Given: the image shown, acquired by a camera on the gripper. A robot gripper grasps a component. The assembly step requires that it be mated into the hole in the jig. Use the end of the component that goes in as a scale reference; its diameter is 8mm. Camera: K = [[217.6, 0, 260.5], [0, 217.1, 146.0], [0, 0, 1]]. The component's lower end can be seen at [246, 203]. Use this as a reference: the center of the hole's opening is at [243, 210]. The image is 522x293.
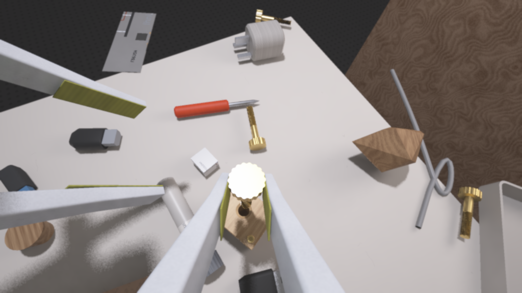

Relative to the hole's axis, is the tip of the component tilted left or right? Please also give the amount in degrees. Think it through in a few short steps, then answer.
Tip at [246, 203]
50 mm back along its center line: [246, 182]
If it were straight, that would be at [247, 186]
The difference has a component of 1.2 px left
At about 1.91 px/mm, that's 1.2 / 1.91 = 0.6 mm
Its top leans asin(0.6 / 50) = 1° that way, so its tip points right
So: 1 degree right
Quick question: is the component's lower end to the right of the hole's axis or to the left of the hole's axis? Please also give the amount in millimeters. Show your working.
Tip at [246, 203], hole at [243, 210]
Gap along the axis ≈ 19.3 mm
Pushed straight in, it lands at [245, 207]
Its miss has a component of 1.9 px right
Scale that way ≈ 1.24 px/mm
Offset = 1.9 / 1.24 = 1.5 mm
So: 1.5 mm right
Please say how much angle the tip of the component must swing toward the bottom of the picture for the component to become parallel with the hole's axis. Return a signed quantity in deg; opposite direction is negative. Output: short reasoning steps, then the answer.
Tip at [246, 203]
50 mm back along its center line: [246, 182]
If it were straight, that would be at [247, 186]
The difference has a component of 4.3 px toward the top of the picture
At about 1.87 px/mm, that's 4.3 / 1.87 = 2.3 mm
Its top leans asin(2.3 / 50) = 3° that way, so its tip points toward the bottom of the picture
So: -3
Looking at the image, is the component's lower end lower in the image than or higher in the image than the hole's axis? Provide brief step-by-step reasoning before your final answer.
Tip at [246, 203], hole at [243, 210]
Gap along the axis ≈ 19.3 mm
Pushed straight in, it lands at [245, 207]
Its miss has a component of 2.8 px toward the top of the picture
Scale that way ≈ 1.27 px/mm
Offset = 2.8 / 1.27 = 2.2 mm
So: higher
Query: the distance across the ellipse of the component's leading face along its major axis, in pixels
11
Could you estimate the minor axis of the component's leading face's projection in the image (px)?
10
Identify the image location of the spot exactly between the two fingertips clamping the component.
[246, 184]
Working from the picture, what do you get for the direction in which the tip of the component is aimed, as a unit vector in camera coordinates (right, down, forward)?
[-0.07, 0.45, 0.89]
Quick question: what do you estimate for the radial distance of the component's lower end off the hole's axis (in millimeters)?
2.7
